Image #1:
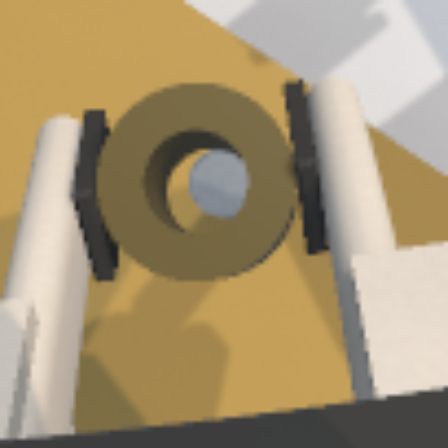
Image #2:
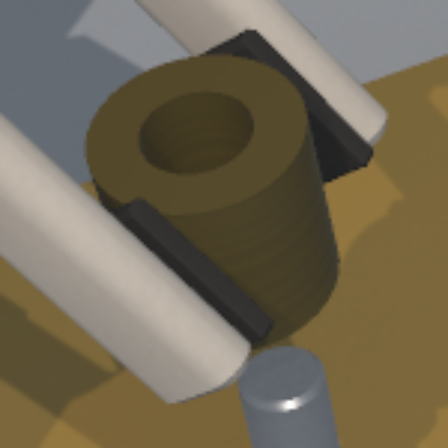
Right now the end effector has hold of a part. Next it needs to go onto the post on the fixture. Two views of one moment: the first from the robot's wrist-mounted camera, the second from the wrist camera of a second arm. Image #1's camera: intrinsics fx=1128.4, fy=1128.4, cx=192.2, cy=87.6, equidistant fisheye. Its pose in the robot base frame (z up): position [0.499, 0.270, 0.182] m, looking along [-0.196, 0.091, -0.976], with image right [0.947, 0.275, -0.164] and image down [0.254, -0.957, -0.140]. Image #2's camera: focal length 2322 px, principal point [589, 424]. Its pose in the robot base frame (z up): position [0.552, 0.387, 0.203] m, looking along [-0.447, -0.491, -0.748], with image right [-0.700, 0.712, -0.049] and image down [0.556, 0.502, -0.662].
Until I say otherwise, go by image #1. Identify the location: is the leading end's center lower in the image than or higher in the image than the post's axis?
lower
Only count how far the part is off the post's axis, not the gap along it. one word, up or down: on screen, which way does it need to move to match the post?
up
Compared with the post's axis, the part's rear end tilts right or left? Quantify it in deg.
right, 4°
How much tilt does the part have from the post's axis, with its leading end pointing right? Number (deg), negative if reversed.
-4
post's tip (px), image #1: [221, 182]
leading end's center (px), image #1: [211, 193]
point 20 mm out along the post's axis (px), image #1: [190, 169]
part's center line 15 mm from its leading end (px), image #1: [196, 182]
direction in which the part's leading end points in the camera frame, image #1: [0.10, 0.15, 0.98]
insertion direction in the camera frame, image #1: [0.16, 0.14, 0.98]
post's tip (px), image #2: [280, 374]
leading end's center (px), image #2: [236, 276]
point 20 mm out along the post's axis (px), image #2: [241, 197]
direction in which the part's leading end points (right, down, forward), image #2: [0.07, 0.61, 0.79]
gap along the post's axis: 11 mm
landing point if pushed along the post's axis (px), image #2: [258, 372]
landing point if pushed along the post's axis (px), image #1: [227, 198]
